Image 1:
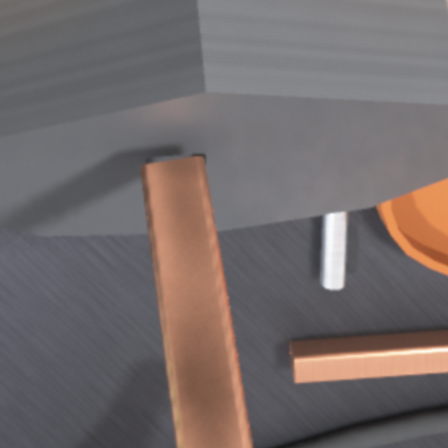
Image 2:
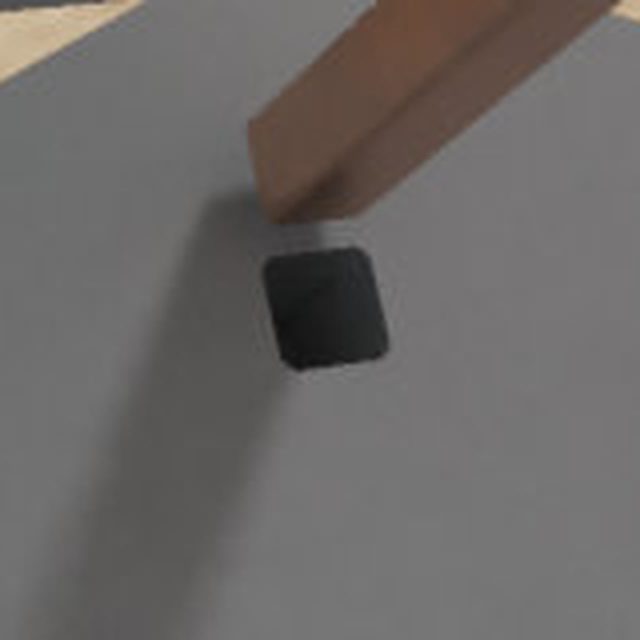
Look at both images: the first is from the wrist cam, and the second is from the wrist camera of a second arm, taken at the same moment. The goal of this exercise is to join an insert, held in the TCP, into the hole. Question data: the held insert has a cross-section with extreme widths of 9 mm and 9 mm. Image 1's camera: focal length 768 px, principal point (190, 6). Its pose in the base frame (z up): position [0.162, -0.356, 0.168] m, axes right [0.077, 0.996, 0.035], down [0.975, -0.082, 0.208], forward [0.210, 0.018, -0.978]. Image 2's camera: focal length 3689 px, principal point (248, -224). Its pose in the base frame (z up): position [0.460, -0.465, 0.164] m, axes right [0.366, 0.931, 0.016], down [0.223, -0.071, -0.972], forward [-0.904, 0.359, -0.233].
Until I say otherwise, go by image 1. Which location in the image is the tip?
(172, 168)
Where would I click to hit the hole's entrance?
(176, 163)
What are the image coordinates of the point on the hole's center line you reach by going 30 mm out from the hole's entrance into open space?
(192, 375)
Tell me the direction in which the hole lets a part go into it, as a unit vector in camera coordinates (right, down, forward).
[-0.08, -0.90, 0.43]
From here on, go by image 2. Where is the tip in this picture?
(305, 167)
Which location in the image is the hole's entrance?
(326, 308)
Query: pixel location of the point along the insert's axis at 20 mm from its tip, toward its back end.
(408, 77)
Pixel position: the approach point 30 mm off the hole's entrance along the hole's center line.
(459, 185)
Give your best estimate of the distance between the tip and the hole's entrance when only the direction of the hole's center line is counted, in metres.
0.003
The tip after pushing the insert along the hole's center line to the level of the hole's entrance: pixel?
(292, 180)
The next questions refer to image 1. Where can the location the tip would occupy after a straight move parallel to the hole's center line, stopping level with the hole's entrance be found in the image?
(171, 145)
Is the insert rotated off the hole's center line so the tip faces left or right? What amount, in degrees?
4 degrees left
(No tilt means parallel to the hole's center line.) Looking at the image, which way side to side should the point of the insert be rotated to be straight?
Right
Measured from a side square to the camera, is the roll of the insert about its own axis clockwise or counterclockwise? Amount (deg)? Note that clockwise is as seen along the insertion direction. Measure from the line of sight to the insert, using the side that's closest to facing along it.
0 degrees
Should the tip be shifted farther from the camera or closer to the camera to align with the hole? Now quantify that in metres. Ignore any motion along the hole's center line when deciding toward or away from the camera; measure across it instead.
0.011 m farther
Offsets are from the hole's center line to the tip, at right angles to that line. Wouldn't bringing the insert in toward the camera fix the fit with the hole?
No
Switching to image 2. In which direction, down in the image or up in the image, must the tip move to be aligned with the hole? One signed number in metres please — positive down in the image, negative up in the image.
0.010
